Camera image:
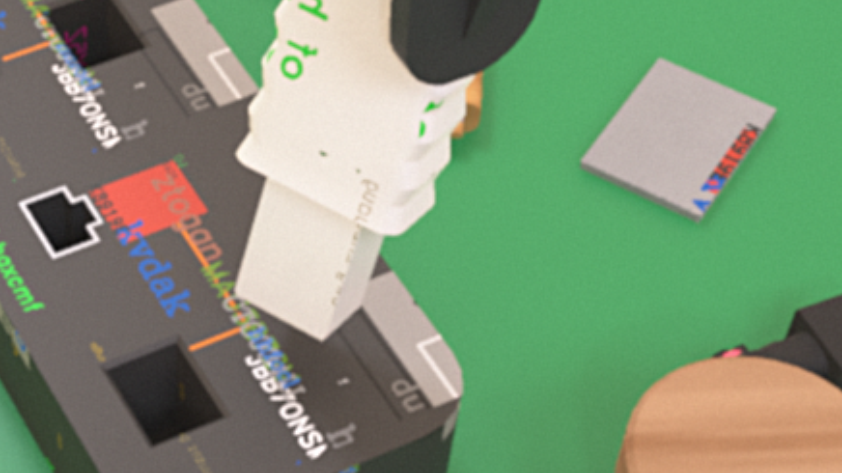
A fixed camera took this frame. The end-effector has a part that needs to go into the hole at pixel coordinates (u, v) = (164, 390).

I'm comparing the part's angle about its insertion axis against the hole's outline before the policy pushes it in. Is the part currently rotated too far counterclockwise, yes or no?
Yes.
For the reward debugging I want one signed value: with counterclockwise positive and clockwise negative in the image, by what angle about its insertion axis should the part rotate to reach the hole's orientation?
-30°
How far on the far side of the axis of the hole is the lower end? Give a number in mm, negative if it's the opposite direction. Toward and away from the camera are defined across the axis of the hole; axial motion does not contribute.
11
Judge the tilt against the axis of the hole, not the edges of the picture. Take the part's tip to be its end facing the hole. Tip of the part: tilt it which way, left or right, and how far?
12° to the right
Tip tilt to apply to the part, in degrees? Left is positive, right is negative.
-12°
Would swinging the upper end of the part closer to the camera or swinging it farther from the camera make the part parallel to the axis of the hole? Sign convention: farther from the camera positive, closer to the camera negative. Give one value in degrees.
-16
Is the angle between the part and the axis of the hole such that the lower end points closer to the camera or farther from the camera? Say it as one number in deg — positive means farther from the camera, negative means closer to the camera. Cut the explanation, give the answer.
-16
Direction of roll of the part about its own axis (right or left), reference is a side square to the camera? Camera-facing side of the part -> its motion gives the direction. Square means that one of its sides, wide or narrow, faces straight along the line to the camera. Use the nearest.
Left
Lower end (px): (296,302)
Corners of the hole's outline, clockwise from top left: (105,366), (176,338), (224,413), (152,443)
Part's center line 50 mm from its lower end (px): (386,14)
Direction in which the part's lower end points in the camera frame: [-0.21, 0.75, 0.63]
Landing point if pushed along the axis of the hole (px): (293,340)
